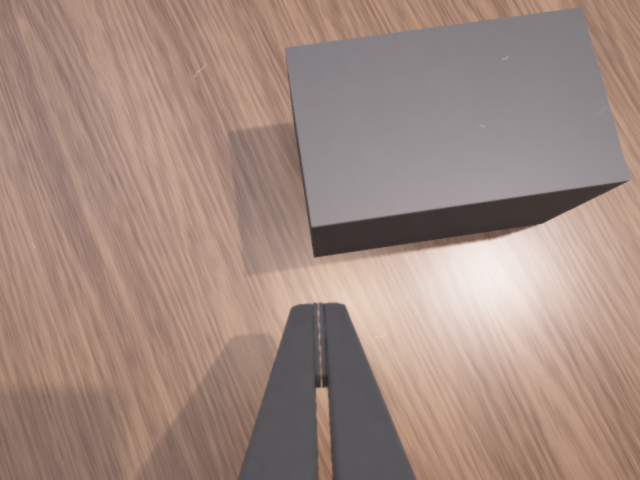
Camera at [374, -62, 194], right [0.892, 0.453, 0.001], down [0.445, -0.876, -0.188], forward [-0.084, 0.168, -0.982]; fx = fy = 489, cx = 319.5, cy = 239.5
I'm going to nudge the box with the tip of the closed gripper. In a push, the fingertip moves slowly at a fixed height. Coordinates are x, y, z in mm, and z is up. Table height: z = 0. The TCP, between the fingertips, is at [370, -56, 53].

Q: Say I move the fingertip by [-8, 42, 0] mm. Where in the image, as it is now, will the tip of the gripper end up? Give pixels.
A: [359, 171]

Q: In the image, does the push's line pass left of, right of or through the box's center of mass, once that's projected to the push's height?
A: Left of it

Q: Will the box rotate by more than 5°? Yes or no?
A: Yes

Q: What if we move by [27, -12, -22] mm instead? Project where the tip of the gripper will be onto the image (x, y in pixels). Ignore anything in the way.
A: [376, 384]

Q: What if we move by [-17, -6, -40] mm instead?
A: [270, 308]
